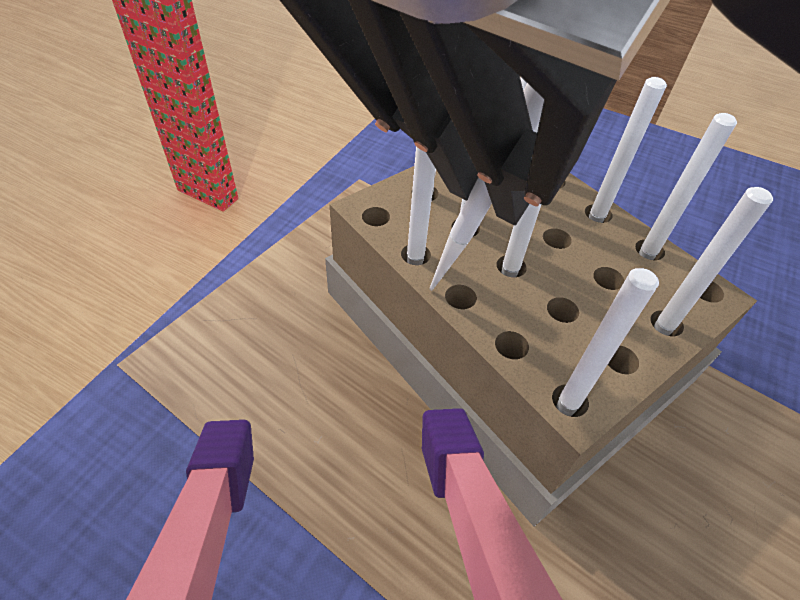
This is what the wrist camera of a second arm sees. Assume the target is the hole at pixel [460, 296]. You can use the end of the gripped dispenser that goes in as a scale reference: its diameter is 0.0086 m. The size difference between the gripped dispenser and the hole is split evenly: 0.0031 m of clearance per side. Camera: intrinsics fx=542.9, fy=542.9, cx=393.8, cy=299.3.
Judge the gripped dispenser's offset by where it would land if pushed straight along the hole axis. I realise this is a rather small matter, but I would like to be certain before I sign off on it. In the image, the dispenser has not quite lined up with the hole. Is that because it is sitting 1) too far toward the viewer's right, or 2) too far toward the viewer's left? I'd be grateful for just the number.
2

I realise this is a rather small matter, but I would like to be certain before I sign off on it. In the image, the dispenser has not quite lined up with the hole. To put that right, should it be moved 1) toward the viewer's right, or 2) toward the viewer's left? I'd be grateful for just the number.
1

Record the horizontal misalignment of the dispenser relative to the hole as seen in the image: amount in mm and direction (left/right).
14.2 mm left

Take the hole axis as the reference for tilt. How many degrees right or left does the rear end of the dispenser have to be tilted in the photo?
12° left.

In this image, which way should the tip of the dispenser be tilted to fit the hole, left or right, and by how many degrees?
Right, 12 degrees

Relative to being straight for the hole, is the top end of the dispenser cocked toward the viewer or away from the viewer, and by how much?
Toward the viewer, 6°

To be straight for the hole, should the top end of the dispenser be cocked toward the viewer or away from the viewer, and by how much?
Away from the viewer, 6°
